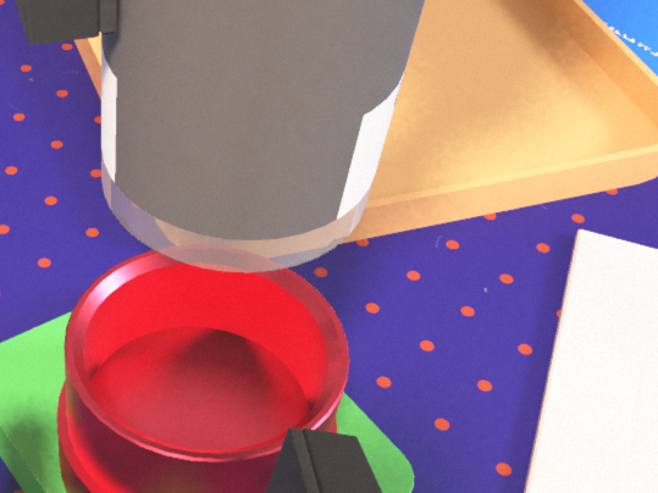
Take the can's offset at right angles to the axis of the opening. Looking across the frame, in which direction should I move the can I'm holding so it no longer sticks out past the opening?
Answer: To the left.

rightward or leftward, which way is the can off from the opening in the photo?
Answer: rightward

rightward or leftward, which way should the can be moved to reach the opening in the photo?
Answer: leftward

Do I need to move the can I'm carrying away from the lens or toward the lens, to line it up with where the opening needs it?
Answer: I need to move it away from the lens.
